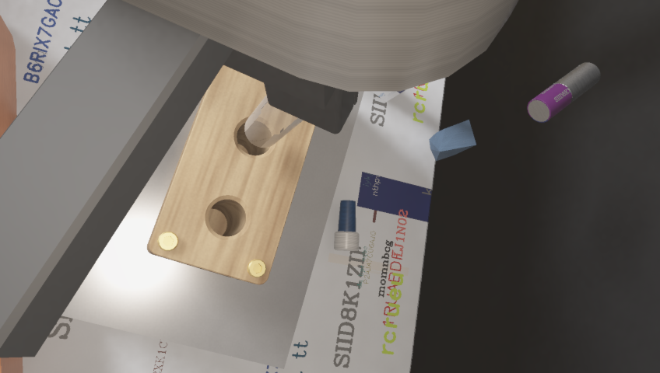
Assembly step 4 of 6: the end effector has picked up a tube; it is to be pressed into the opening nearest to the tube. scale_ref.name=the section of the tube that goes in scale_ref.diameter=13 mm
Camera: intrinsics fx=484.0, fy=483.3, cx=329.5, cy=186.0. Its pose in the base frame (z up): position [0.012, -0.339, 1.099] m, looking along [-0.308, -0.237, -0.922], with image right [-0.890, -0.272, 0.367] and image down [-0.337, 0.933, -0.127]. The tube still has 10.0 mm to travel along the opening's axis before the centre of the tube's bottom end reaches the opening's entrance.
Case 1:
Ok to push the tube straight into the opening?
Yes. It's lined up and straight, so push it straight in.

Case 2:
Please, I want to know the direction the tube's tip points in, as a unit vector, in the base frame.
[-0.01, 0.00, -1.00]

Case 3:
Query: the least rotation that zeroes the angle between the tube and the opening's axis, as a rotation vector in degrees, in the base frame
[0, 0, 0]

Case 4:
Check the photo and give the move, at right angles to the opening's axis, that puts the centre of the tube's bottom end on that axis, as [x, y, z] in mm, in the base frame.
[0.0, 0.2, 0.0]

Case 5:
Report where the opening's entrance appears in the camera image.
(255, 137)

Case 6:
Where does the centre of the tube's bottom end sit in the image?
(262, 130)

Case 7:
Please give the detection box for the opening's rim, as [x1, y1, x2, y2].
[237, 119, 272, 154]

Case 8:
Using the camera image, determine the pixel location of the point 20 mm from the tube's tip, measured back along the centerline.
(276, 115)

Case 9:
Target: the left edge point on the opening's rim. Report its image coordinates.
(237, 135)

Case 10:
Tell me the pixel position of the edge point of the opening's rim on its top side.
(255, 119)

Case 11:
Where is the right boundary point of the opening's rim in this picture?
(273, 138)

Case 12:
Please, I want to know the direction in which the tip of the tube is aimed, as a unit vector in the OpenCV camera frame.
[-0.36, 0.13, 0.92]

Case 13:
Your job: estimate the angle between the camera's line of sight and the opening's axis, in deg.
18 degrees

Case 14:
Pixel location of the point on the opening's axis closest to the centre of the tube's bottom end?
(261, 131)

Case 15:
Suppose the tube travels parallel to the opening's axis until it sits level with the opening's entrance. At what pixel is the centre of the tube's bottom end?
(255, 136)
